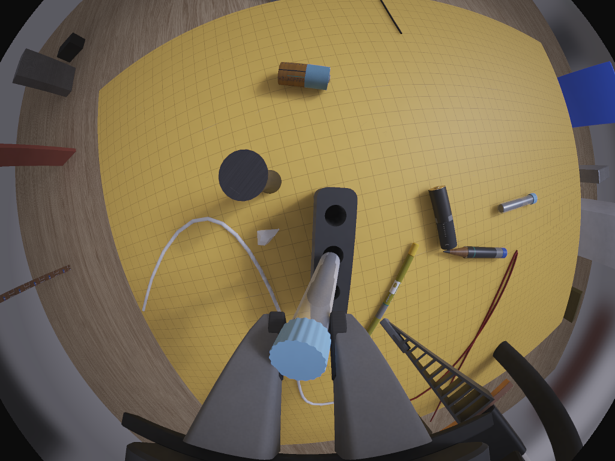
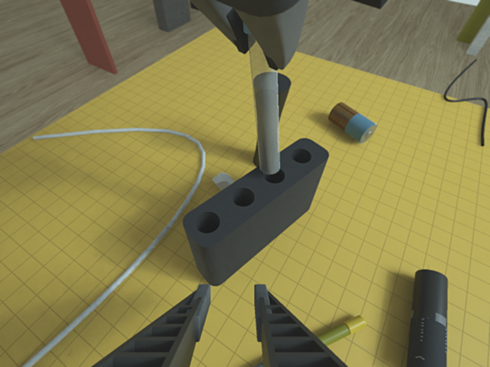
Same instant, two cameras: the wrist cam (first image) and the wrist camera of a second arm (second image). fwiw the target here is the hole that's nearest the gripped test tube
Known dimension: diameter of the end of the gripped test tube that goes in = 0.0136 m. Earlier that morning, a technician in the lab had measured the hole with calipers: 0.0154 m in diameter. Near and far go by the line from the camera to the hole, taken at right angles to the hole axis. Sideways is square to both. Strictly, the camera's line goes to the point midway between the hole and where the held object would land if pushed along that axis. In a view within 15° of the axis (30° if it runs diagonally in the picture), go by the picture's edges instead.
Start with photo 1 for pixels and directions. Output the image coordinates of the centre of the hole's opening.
[333, 256]
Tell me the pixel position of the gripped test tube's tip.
[330, 261]
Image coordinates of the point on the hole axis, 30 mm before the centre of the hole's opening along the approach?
[338, 270]
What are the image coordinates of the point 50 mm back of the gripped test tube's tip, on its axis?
[320, 292]
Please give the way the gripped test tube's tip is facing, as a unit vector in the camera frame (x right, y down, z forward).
[0.19, -0.16, 0.97]
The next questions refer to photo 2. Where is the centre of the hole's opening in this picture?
[274, 175]
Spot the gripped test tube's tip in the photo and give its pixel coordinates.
[270, 168]
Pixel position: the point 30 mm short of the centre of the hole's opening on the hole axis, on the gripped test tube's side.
[278, 143]
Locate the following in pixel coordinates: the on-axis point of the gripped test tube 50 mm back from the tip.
[265, 101]
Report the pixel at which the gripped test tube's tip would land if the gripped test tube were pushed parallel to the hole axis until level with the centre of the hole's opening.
[269, 174]
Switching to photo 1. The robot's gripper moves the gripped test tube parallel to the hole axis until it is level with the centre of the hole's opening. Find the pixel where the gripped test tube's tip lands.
[329, 258]
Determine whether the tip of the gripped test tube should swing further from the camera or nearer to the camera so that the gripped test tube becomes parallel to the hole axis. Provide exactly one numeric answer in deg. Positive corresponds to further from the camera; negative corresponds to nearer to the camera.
-4
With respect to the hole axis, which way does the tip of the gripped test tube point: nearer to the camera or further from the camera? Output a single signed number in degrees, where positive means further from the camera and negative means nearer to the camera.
4
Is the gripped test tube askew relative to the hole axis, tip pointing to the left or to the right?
Right
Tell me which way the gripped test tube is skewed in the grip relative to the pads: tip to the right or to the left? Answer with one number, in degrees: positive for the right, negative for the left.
11
